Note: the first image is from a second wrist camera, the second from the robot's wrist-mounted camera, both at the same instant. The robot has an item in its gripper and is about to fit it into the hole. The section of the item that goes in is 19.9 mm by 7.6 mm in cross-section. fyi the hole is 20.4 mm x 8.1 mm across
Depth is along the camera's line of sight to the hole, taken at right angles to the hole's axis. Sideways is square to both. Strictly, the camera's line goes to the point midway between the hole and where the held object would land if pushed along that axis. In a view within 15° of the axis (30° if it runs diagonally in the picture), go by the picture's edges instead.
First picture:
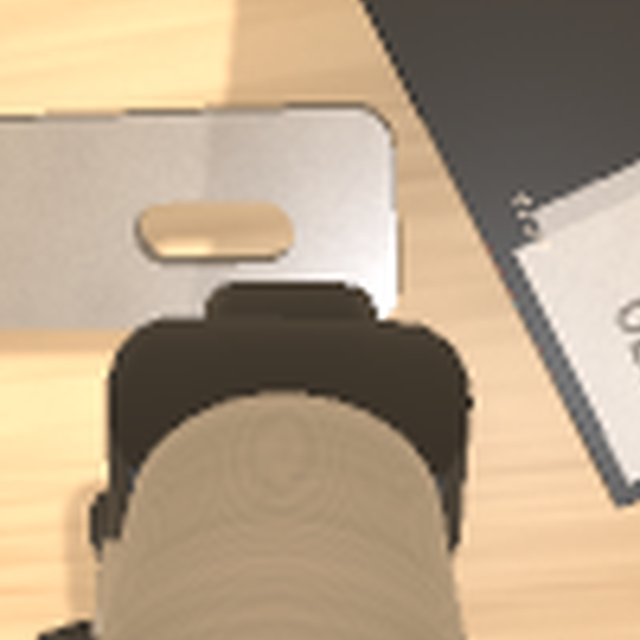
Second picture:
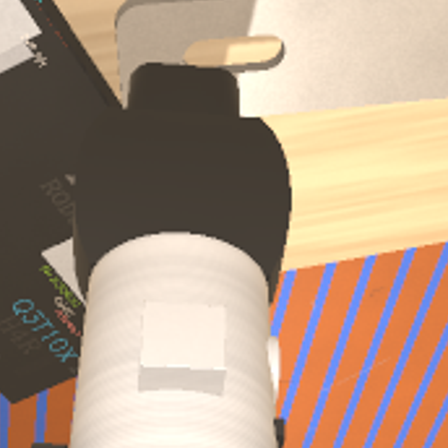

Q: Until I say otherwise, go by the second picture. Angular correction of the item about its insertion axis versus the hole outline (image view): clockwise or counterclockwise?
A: counterclockwise

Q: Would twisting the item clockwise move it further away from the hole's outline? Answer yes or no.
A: Yes

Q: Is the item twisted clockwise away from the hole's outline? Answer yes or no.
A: Yes

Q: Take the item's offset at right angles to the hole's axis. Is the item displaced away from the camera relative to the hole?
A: No

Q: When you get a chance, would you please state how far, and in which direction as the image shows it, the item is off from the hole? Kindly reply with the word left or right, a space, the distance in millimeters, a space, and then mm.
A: left 10.5 mm

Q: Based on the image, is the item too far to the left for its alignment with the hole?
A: Yes

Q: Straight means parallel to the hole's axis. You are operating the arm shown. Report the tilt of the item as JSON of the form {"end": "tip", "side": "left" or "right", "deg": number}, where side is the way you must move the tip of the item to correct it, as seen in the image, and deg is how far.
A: {"end": "tip", "side": "left", "deg": 9}

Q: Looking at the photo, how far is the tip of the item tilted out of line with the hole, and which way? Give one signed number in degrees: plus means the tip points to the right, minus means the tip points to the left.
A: 9°
